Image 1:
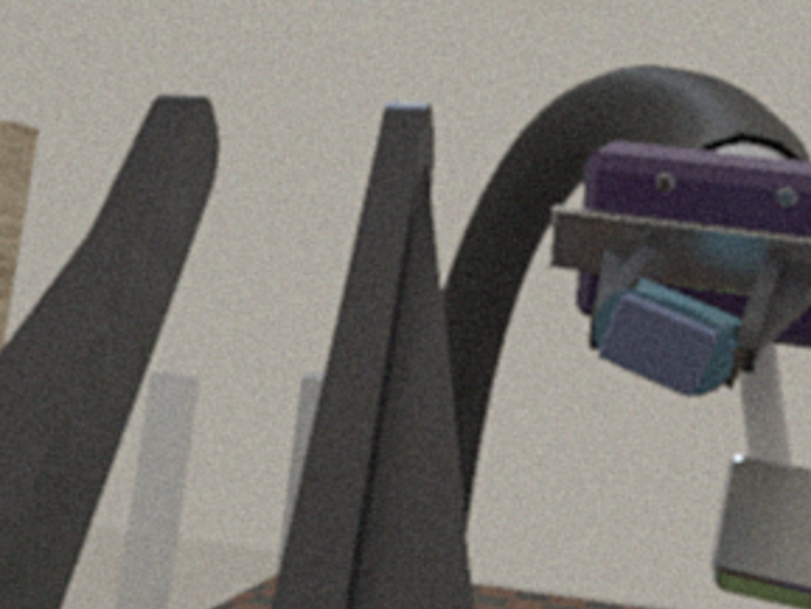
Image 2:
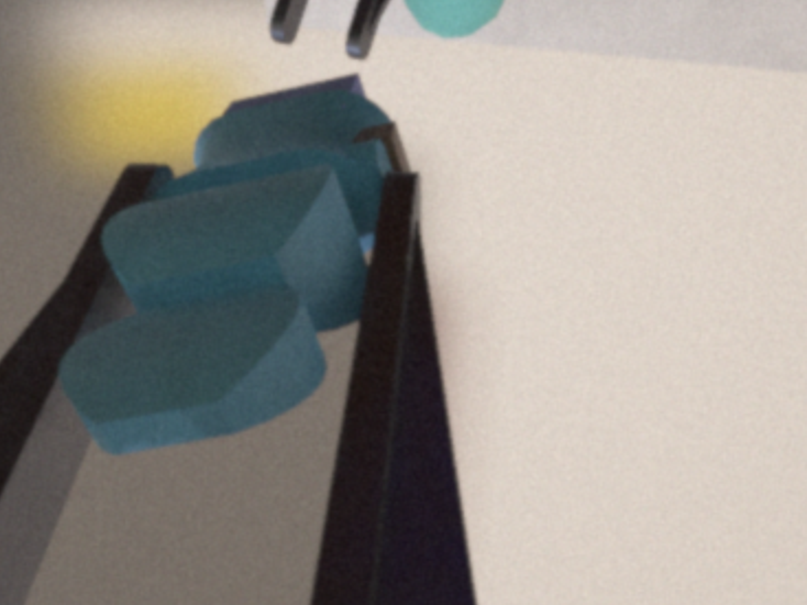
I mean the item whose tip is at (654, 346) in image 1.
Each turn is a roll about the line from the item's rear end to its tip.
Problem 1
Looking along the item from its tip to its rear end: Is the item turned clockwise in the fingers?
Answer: yes
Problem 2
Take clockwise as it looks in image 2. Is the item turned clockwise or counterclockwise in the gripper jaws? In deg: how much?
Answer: counterclockwise, 15°
